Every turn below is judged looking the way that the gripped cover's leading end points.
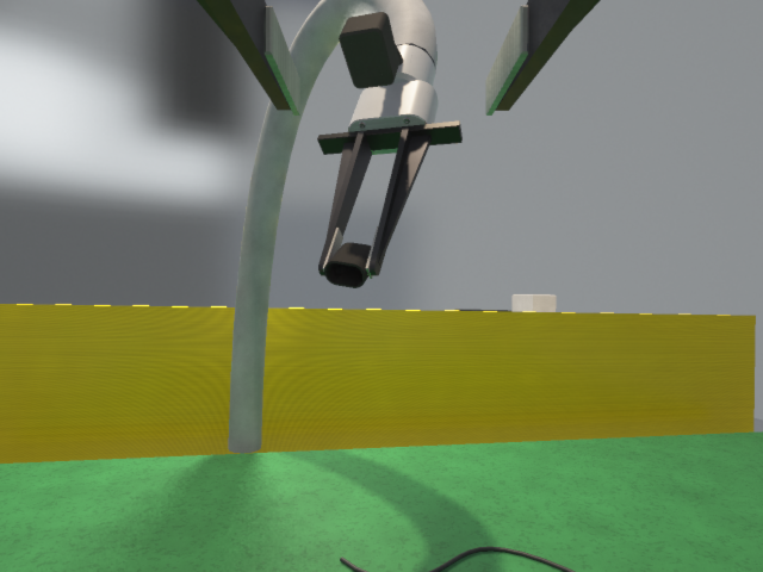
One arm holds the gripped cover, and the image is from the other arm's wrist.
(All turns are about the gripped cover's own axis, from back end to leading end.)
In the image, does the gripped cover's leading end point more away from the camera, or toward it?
toward

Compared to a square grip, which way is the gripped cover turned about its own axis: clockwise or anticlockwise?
anticlockwise
